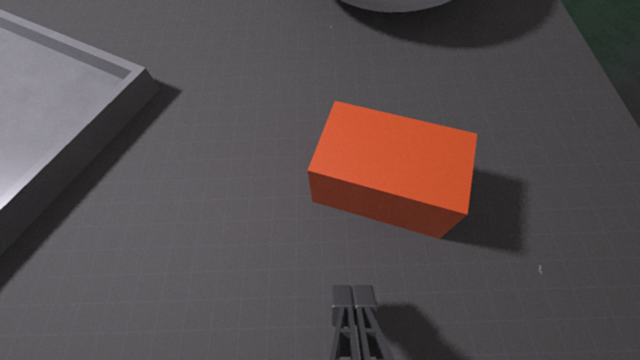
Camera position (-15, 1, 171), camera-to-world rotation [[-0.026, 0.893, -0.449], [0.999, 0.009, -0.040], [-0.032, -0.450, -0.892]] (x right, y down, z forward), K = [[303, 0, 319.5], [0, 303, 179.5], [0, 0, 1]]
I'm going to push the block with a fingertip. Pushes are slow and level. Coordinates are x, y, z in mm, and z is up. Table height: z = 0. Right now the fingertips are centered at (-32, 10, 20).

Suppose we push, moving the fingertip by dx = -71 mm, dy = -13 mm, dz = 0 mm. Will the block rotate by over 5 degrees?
Yes.
